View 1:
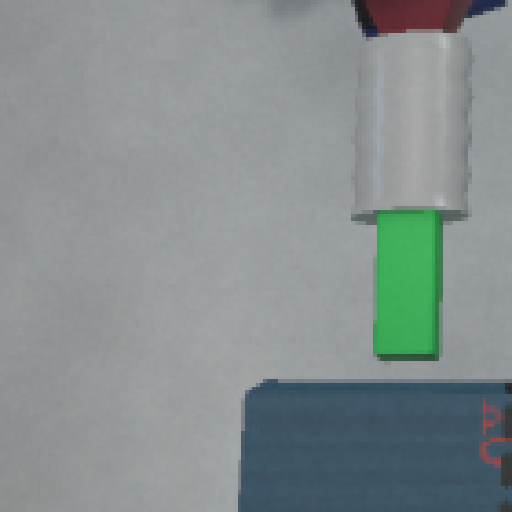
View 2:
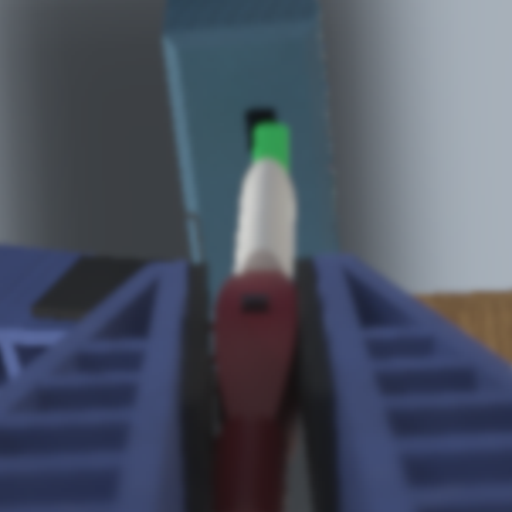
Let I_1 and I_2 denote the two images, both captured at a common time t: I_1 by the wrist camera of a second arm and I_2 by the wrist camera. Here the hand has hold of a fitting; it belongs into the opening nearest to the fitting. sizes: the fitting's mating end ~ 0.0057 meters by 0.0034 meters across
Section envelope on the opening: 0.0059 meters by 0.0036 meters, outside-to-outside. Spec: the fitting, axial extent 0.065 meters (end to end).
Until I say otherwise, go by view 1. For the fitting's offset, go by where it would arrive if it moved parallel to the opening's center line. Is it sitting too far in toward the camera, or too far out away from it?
Too far out away from it
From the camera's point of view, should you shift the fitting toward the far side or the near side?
The near side
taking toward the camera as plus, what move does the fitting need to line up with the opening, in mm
+1 mm
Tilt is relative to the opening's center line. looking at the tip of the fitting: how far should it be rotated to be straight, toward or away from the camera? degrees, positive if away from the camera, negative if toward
-2°
